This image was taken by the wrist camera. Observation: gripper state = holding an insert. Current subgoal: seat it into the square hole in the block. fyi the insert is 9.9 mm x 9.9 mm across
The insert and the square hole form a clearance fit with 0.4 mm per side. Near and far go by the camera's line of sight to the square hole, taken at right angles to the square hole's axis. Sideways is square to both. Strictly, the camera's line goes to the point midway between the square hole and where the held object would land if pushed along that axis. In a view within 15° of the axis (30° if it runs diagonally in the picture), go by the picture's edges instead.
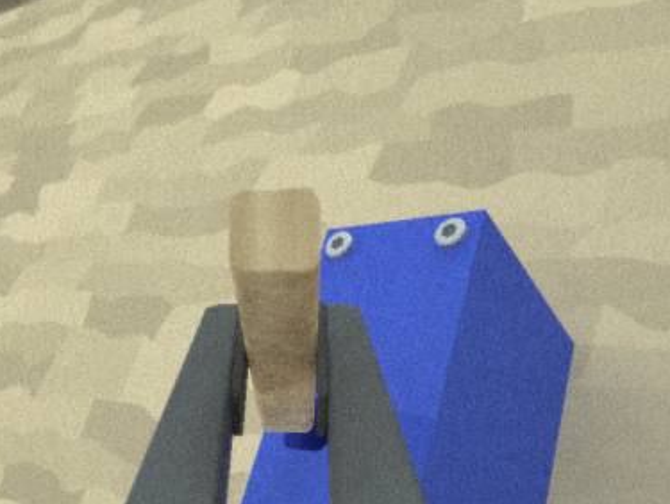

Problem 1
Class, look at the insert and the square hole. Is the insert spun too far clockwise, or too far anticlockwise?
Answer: anticlockwise
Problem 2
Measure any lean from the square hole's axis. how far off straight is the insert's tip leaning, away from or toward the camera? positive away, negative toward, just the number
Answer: +32.7°
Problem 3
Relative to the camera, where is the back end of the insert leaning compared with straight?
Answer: Toward the camera
